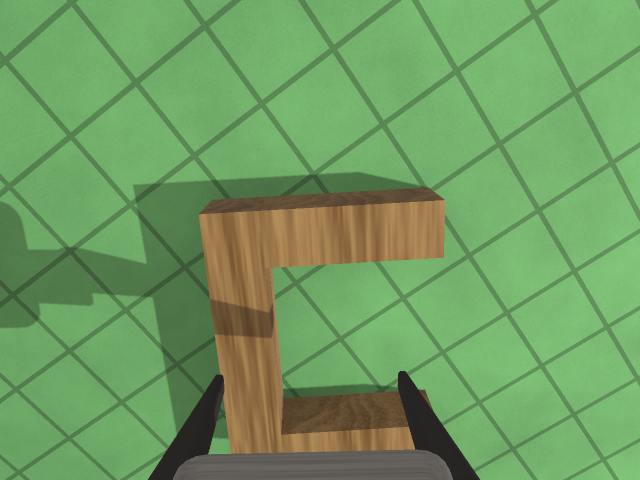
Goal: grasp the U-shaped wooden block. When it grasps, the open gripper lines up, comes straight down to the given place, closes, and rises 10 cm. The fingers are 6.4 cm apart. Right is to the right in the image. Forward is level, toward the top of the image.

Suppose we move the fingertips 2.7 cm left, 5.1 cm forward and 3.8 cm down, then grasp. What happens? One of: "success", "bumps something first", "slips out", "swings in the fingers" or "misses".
bumps something first

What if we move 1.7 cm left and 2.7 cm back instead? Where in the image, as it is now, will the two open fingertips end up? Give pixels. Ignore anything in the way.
(182, 445) and (349, 441)

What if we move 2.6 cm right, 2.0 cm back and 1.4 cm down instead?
(297, 403) and (452, 400)
